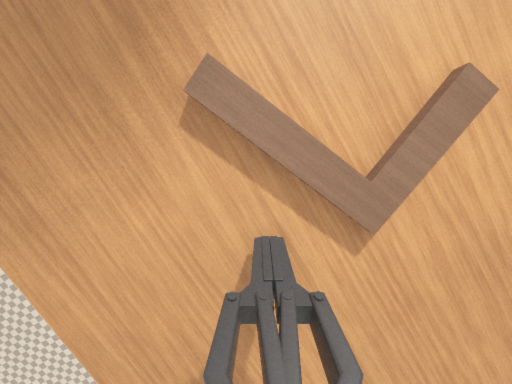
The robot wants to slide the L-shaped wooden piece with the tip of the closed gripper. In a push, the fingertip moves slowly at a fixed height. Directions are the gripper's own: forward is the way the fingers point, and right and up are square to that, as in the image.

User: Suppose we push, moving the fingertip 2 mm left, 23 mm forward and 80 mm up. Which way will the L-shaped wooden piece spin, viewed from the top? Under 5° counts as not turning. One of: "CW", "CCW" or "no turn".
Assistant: CW

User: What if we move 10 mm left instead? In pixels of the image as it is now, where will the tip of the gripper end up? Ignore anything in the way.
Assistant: (255, 244)
